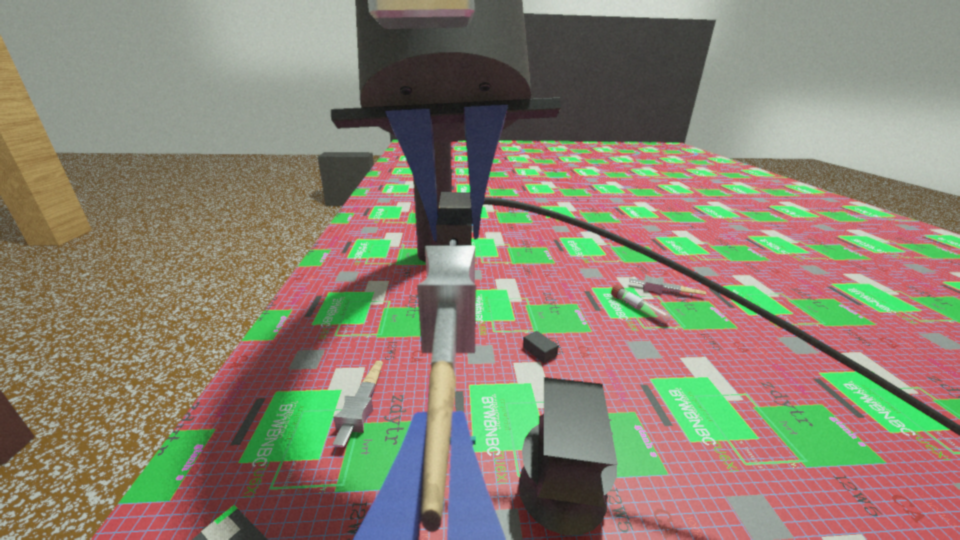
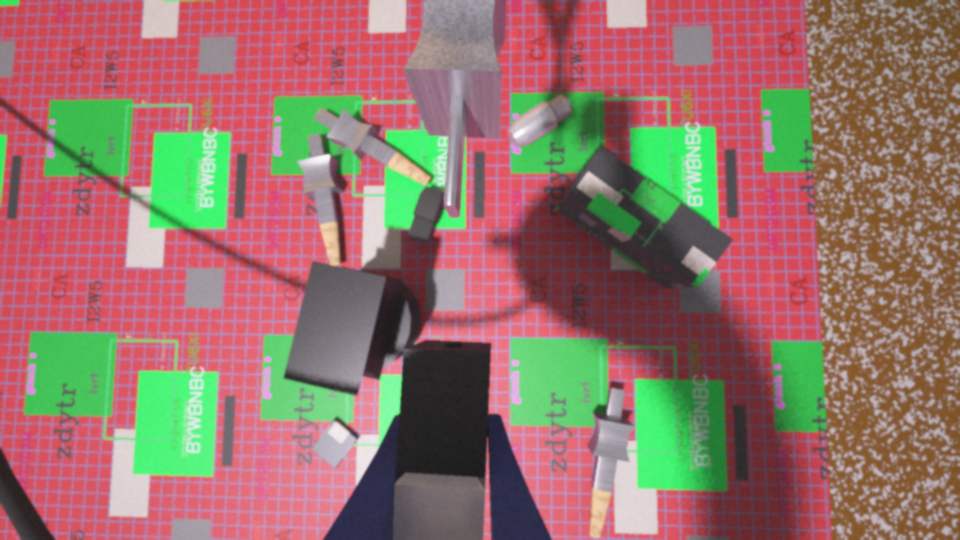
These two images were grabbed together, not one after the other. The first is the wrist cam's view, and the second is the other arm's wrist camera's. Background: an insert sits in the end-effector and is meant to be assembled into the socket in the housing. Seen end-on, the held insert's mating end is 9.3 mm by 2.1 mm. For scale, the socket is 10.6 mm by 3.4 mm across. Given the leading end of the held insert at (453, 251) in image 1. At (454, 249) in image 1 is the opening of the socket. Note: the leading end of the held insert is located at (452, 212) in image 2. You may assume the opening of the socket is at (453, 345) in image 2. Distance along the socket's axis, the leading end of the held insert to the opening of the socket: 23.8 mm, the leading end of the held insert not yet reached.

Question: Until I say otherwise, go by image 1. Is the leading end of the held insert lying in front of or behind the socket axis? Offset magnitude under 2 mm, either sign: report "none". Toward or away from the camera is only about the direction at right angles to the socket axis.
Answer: In front
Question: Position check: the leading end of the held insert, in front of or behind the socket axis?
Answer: In front
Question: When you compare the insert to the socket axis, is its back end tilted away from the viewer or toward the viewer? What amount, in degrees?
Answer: 0.0°
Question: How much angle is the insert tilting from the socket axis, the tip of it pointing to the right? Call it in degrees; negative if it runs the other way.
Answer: 0.7
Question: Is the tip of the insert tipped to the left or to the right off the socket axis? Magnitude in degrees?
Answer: Right, 0.7°
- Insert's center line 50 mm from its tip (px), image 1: (445, 344)
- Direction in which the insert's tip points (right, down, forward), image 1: [-0.02, -0.50, 0.87]
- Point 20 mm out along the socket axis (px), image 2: (458, 244)
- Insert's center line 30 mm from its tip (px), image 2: (462, 50)
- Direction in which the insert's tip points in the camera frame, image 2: [-0.06, 0.99, -0.10]
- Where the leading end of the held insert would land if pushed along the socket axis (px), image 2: (445, 350)
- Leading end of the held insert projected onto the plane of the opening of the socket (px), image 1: (454, 224)
